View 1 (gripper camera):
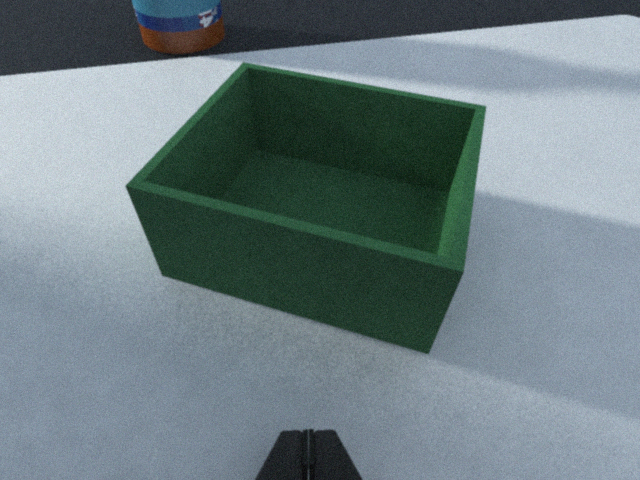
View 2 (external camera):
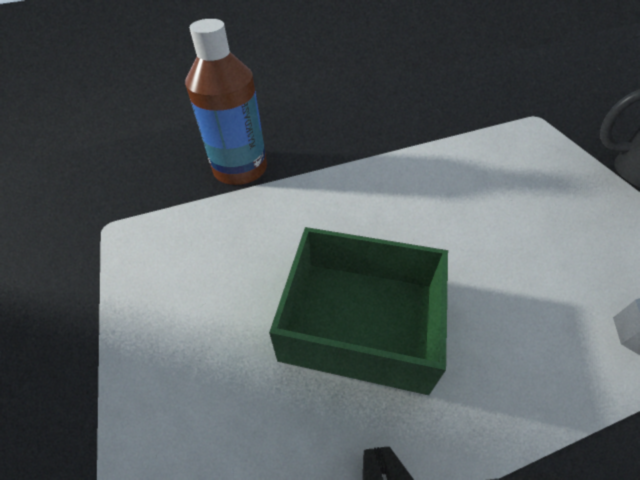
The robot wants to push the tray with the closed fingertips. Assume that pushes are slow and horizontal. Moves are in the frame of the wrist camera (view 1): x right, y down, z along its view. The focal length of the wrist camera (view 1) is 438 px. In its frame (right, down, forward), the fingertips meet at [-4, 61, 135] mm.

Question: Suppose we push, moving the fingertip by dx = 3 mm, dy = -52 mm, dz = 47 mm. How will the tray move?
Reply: It slides along with almost no turn.

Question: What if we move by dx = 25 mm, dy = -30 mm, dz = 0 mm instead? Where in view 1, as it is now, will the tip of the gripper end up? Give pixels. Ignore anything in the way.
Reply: [389, 339]

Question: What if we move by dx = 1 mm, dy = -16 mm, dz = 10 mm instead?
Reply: [310, 373]

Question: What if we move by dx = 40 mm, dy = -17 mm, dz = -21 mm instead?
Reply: [461, 409]

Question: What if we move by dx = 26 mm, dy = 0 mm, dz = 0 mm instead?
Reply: [394, 437]
